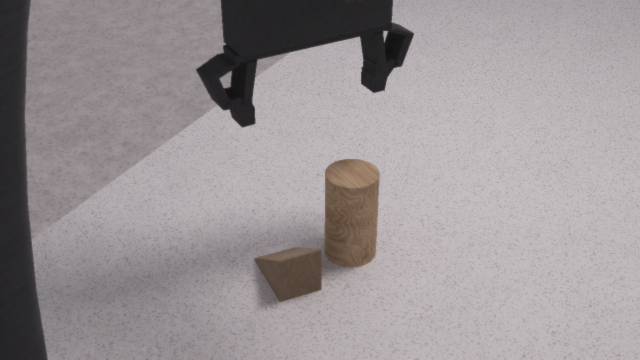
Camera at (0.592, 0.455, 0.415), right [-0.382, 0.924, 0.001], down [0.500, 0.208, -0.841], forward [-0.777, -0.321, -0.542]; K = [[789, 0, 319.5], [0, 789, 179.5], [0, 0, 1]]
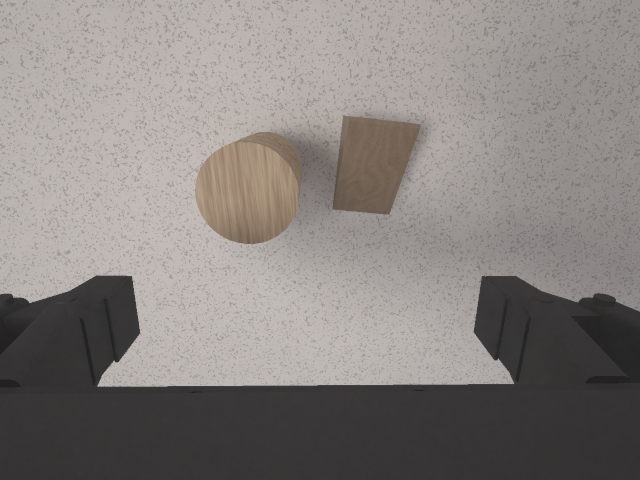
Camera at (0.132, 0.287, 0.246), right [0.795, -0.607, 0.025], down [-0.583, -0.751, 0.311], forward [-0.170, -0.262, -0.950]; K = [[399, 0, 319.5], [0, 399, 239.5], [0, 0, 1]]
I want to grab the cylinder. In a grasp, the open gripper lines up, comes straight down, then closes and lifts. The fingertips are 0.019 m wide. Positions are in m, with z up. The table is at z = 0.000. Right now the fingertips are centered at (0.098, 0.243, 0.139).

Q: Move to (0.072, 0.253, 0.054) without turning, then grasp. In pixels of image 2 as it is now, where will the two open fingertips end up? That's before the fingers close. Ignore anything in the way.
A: (154, 239) and (357, 240)

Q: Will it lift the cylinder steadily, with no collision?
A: No.
